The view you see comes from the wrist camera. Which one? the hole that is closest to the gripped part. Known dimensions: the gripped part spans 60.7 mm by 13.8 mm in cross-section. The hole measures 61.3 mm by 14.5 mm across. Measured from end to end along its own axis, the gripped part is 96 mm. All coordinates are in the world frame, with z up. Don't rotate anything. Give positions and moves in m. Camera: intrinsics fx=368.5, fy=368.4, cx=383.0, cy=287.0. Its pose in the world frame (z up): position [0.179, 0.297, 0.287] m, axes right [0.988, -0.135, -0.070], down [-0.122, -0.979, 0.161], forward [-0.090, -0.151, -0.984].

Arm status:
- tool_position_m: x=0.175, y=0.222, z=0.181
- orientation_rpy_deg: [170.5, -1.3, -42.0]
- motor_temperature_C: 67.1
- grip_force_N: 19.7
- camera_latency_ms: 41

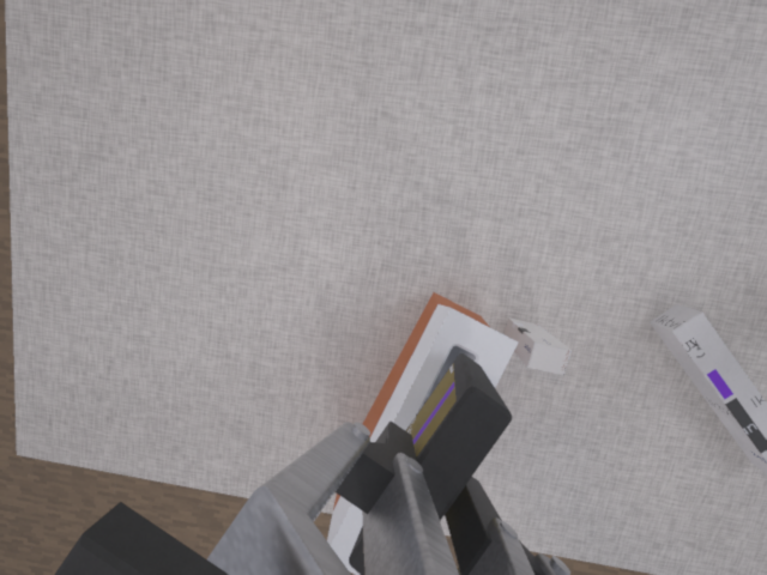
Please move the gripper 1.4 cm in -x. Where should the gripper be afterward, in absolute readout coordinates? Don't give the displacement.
x=0.161, y=0.222, z=0.181
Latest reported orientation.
[170.5, -1.3, -42.0]
